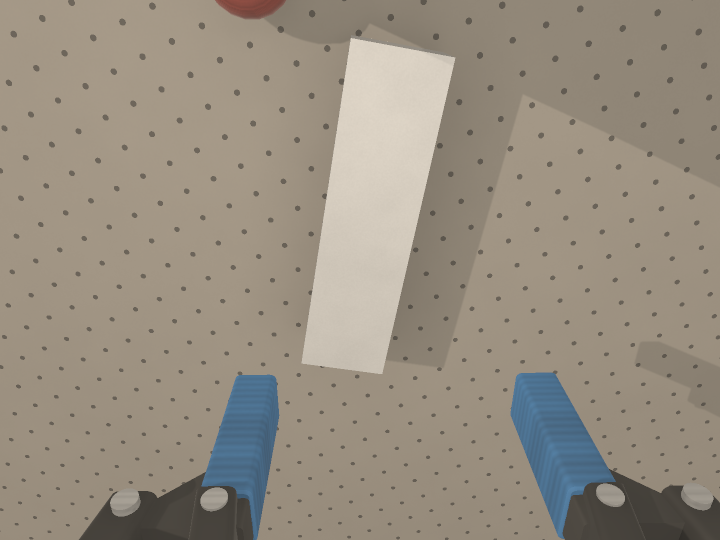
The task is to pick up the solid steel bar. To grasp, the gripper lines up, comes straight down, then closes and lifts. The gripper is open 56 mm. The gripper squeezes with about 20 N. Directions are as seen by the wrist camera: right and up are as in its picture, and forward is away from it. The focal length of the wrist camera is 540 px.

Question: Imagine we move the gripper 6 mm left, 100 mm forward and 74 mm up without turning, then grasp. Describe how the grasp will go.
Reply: It swings in the fingers, since they grip too far from its center of mass.

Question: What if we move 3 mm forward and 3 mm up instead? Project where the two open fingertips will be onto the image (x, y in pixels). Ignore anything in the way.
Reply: (279, 381) and (509, 379)

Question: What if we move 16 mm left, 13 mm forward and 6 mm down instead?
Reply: (223, 408) and (436, 407)
